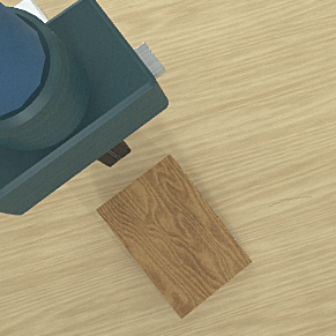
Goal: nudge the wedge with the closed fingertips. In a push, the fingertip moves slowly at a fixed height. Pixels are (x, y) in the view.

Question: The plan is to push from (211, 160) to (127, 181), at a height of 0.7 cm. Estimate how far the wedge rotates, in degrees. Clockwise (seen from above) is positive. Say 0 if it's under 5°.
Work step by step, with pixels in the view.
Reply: In the view, it goes mostly left.
The center of mass is at (166, 222).
The push's line passes above the center of mass.
Pushing left, above the center of mass, turns it counterclockwise.
Answer: -41
